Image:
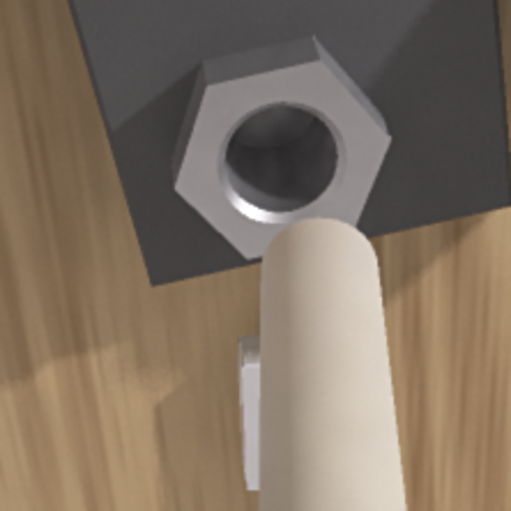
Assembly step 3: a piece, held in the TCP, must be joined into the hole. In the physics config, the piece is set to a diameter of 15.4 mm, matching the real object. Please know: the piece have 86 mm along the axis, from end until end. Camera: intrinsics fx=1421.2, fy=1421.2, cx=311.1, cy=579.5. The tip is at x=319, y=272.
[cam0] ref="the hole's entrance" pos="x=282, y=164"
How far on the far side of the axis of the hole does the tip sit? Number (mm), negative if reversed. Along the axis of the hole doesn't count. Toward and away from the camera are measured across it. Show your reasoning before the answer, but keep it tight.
Tip at x=319, y=272, hole at x=282, y=164
Gap along the axis ≈ 40.7 mm
Pushed straight in, it lands at x=284, y=132
Its miss has a component of 30.2 px closer to the camera
Scale that way ≈ 6.11 px/mm
Offset = 30.2 / 6.11 = 4.9 mm
So: -4.9

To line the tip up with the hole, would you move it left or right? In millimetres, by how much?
left, 1.4 mm

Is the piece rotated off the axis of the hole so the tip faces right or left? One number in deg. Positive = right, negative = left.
5

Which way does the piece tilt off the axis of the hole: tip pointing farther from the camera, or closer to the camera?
farther

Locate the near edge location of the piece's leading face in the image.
x=306, y=219

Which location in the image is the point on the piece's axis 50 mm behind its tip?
x=332, y=508

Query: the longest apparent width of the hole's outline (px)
114 px

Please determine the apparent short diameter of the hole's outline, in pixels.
105 px

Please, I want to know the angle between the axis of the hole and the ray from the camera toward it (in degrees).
27 degrees

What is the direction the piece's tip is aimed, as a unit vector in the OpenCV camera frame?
[-0.02, -0.66, 0.75]

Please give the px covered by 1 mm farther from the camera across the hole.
6.0
